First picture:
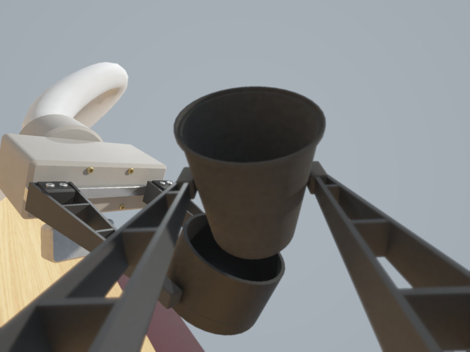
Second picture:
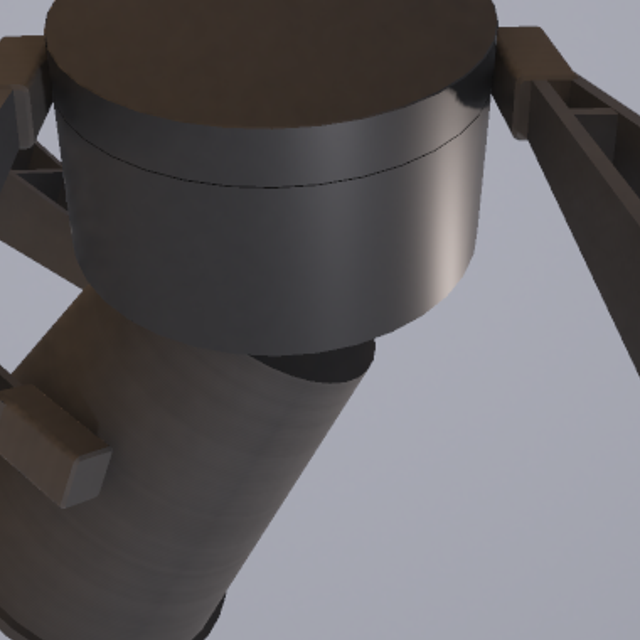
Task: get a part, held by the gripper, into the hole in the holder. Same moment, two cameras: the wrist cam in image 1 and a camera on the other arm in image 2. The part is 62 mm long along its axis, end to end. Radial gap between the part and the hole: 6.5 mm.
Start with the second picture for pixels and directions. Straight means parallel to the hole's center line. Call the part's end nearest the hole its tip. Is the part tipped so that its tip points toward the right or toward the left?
Its tip points toward the right.
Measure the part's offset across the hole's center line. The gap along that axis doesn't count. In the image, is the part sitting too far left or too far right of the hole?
Left
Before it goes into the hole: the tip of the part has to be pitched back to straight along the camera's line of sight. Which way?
Toward the lens
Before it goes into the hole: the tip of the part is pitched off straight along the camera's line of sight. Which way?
Away from the lens
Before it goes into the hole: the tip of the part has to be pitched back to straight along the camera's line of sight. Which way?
Toward the lens
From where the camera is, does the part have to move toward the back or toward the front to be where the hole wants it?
front
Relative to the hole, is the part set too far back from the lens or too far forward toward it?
Too far back from the lens, 4.9 mm.
